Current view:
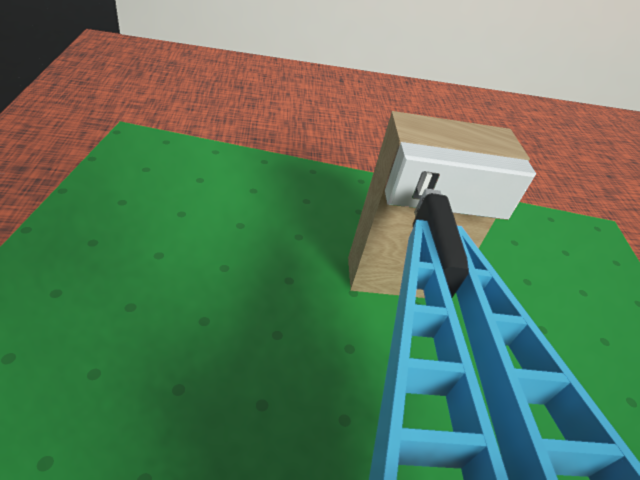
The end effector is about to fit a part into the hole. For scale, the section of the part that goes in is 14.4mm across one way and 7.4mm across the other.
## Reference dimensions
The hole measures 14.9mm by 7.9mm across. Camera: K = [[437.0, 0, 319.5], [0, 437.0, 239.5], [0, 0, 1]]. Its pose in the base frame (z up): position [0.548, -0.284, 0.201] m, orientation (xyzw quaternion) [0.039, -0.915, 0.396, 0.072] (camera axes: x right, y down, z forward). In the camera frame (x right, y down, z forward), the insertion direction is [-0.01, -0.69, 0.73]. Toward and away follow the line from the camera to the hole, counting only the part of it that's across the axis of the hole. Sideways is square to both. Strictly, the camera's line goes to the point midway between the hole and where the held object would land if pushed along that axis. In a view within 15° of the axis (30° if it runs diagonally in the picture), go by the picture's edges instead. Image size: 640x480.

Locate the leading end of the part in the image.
[426, 201]

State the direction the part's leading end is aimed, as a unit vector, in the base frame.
[0.02, -1.00, 0.04]

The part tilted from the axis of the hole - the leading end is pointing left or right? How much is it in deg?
Right, 1°

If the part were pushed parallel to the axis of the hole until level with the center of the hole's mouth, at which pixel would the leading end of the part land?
[423, 190]

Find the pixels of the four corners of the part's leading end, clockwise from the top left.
[424, 187], [440, 190], [429, 214], [413, 212]

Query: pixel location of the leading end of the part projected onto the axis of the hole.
[429, 197]

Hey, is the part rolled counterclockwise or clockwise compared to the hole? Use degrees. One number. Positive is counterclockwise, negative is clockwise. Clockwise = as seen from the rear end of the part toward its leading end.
-1

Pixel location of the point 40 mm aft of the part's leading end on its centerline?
[445, 269]

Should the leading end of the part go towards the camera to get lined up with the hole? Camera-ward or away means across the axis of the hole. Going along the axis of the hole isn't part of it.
Yes

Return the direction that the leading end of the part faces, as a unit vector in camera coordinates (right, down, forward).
[0.00, -0.71, 0.70]

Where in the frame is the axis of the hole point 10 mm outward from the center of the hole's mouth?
[429, 199]

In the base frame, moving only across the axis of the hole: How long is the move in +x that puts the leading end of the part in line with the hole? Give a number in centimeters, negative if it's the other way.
-0.01

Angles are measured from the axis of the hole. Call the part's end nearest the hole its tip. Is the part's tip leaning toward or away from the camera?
It's leaning toward the camera.

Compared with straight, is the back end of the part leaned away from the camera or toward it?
Away from the camera
